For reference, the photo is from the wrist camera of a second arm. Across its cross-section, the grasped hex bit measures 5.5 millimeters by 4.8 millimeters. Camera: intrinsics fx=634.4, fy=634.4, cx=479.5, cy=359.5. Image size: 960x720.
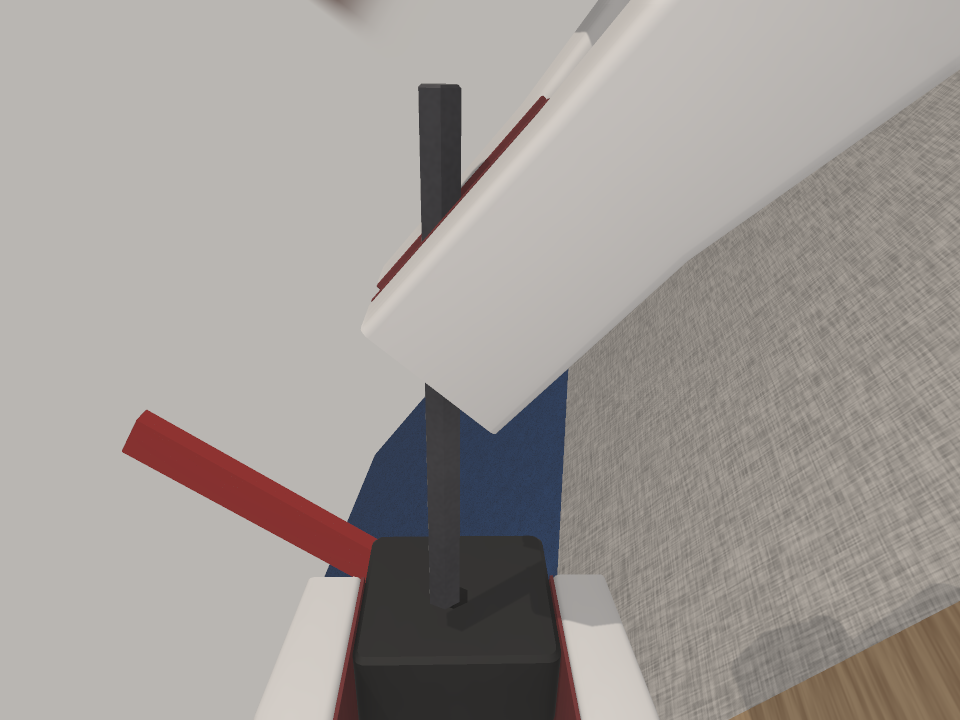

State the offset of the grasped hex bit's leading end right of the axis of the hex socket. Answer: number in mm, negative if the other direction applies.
-2
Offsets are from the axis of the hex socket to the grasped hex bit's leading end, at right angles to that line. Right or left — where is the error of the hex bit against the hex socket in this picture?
Left
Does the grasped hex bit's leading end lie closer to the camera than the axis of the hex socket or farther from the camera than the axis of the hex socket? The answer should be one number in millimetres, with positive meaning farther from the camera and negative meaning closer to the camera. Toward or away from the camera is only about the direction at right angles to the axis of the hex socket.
-7
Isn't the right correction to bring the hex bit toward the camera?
No
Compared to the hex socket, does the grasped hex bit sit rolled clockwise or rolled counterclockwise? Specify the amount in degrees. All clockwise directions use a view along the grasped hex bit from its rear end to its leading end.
3.7° counterclockwise
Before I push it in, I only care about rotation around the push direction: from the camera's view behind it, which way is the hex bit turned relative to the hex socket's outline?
Counterclockwise
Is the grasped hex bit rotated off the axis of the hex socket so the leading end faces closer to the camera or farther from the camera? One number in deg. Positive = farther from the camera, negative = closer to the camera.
0.0
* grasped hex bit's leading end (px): (444,597)
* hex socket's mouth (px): (453,596)
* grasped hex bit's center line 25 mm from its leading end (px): (443,471)
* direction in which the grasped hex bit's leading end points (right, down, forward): [-0.02, 0.91, 0.42]
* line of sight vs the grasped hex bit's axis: 44.4°
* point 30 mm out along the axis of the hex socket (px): (453,455)
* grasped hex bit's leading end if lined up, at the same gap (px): (453,567)
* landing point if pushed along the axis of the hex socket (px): (444,627)
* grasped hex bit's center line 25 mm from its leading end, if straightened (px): (443,471)
